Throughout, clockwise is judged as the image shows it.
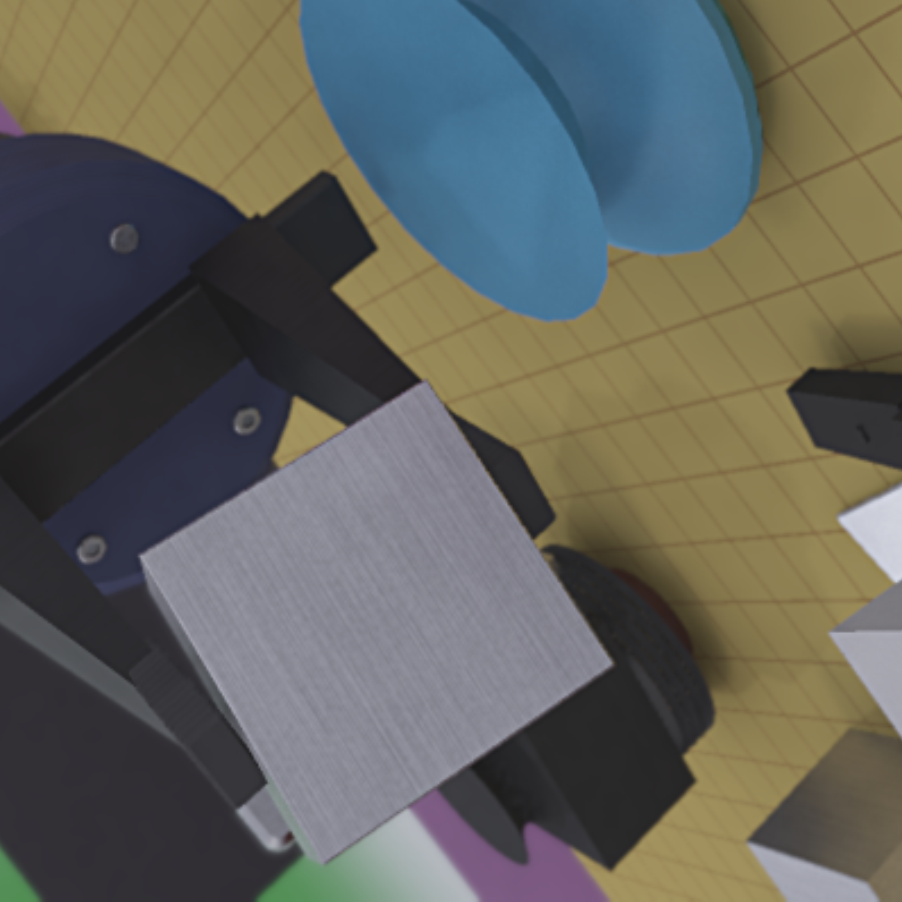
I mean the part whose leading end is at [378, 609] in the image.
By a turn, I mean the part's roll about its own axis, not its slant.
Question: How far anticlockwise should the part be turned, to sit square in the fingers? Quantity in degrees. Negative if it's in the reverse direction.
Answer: +8.7

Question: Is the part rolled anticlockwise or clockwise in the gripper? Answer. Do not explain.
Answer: Clockwise
